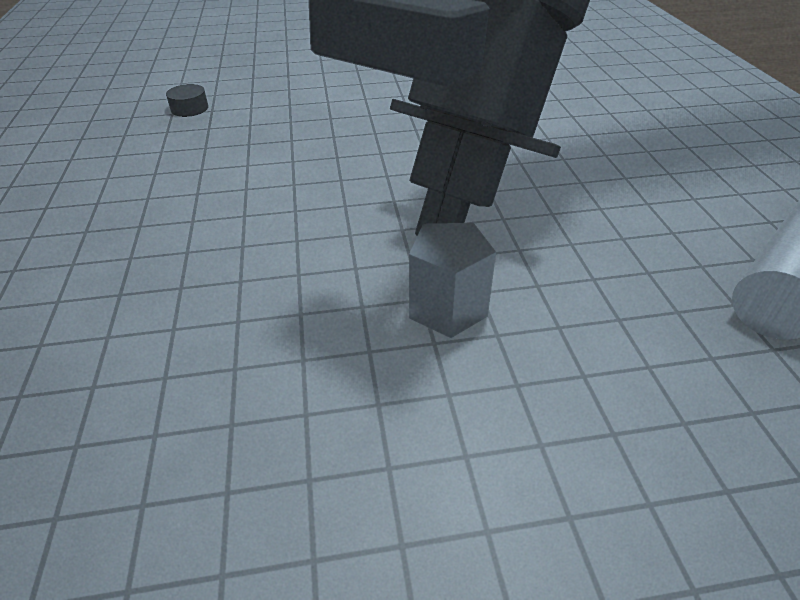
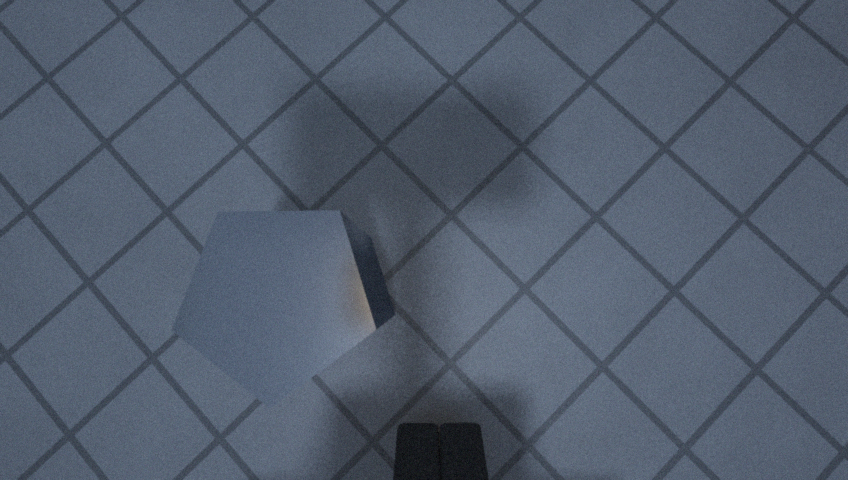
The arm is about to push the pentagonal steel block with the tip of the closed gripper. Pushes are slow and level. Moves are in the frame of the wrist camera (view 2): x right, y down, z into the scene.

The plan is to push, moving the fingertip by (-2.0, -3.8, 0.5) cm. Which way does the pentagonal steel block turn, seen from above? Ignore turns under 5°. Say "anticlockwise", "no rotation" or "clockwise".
anticlockwise
